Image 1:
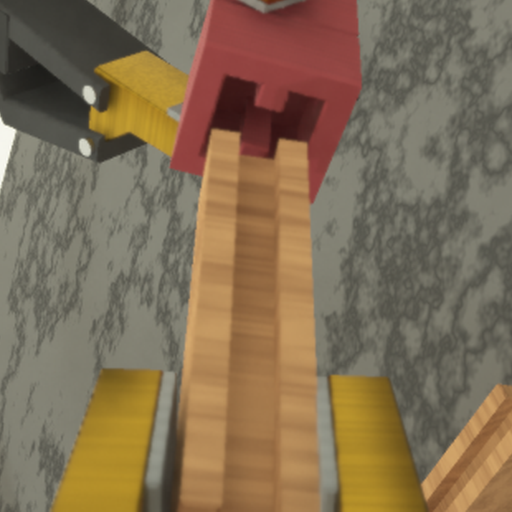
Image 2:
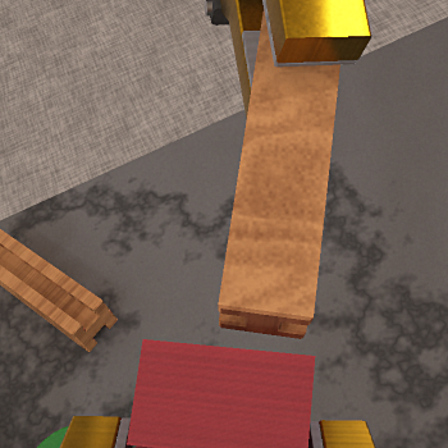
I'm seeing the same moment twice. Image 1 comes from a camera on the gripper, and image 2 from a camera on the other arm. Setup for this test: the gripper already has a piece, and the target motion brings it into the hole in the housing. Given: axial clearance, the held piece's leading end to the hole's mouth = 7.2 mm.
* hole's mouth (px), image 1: [261, 129]
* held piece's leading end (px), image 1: [251, 169]
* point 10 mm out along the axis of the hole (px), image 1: [258, 161]
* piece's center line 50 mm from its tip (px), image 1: [244, 393]
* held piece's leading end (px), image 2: [263, 324]
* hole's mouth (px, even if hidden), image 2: [235, 359]
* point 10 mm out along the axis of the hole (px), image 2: [241, 308]
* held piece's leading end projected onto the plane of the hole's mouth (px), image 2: [259, 361]
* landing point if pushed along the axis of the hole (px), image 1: [253, 146]
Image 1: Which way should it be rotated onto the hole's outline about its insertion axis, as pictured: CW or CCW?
CW
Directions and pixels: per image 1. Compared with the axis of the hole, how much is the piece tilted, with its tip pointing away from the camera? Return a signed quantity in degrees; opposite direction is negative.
-2
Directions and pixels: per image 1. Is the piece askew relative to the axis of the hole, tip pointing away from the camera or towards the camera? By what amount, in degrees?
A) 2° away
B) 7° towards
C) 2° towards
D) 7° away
C
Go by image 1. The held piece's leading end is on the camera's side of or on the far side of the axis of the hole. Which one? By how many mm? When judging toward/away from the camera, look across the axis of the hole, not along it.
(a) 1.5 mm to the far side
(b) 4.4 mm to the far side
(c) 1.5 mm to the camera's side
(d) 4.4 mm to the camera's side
b
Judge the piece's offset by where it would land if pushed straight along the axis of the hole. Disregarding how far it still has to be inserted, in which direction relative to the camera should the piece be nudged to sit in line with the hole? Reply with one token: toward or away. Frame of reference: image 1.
toward
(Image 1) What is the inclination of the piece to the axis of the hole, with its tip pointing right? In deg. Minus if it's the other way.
-3
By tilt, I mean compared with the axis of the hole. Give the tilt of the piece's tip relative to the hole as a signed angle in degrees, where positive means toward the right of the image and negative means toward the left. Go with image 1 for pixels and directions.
-3°
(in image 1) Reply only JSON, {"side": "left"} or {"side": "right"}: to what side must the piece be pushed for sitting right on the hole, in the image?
{"side": "right"}
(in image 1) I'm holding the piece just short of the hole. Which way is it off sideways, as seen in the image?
Left.
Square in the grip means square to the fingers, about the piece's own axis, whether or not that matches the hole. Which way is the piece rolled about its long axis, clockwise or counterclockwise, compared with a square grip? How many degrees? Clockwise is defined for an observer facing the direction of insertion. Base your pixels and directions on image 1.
clockwise, 8°
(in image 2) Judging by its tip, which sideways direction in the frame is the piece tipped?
Left
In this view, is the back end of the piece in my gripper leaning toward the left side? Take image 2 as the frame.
No
